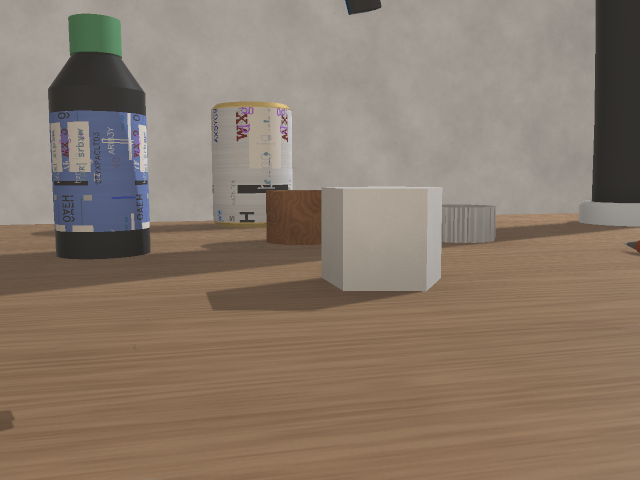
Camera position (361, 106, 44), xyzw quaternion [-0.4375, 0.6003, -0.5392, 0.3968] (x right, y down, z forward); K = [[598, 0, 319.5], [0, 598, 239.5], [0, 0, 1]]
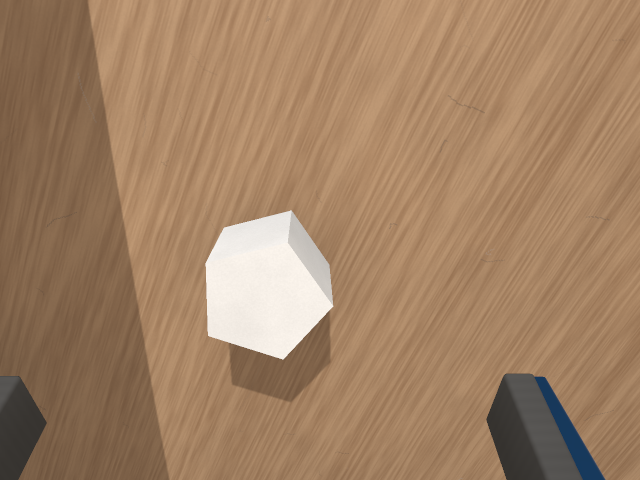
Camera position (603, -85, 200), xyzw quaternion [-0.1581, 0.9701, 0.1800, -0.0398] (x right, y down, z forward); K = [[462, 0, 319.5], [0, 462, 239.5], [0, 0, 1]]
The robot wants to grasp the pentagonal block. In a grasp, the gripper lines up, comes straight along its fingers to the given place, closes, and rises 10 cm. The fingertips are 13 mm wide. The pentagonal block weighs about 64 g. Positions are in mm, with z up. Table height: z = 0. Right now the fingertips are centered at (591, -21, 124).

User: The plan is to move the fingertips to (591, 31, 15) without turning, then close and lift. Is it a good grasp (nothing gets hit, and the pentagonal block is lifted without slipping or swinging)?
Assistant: No.
